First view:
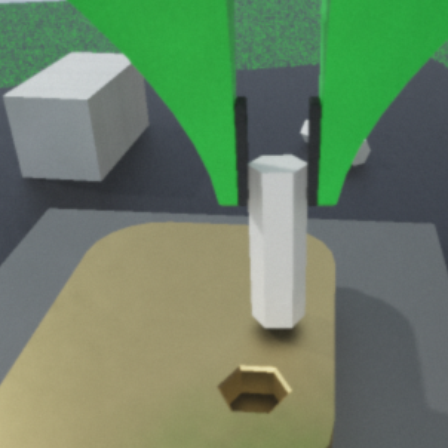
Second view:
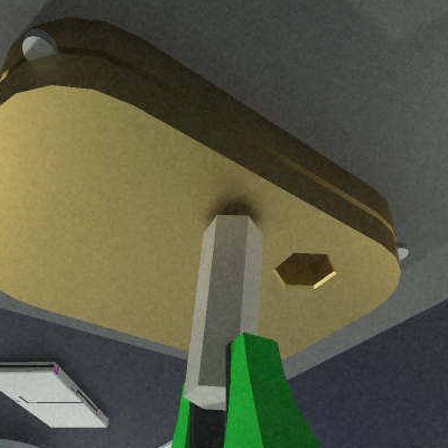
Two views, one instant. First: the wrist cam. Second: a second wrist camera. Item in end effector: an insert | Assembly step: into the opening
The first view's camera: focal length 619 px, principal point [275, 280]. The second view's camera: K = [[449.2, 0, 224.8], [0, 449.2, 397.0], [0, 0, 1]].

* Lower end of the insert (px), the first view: [278, 314]
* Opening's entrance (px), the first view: [254, 388]
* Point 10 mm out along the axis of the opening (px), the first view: [253, 351]
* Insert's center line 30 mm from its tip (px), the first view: [277, 194]
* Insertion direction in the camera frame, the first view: [0.00, 0.83, 0.56]
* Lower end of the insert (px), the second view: [233, 234]
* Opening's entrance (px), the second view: [304, 272]
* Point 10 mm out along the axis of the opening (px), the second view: [306, 308]
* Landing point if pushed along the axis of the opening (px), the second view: [233, 226]
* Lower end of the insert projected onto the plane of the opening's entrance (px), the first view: [278, 322]
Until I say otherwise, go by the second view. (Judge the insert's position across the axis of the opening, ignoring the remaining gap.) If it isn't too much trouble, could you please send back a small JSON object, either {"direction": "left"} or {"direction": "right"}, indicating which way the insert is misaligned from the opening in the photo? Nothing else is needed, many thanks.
{"direction": "left"}
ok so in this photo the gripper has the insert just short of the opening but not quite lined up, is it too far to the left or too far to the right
too far to the left
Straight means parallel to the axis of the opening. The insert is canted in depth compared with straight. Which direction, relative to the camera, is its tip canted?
Away from the camera
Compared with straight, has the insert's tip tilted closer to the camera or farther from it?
Farther from the camera.
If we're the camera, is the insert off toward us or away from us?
toward us
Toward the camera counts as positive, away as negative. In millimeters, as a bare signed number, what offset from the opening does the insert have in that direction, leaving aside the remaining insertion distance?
16.8
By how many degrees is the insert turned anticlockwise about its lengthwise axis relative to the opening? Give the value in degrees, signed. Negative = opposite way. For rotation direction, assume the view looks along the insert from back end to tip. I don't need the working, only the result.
5
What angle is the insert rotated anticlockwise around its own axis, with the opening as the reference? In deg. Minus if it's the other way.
5
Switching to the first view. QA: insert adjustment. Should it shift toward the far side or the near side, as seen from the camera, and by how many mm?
Near side, 22.2 mm
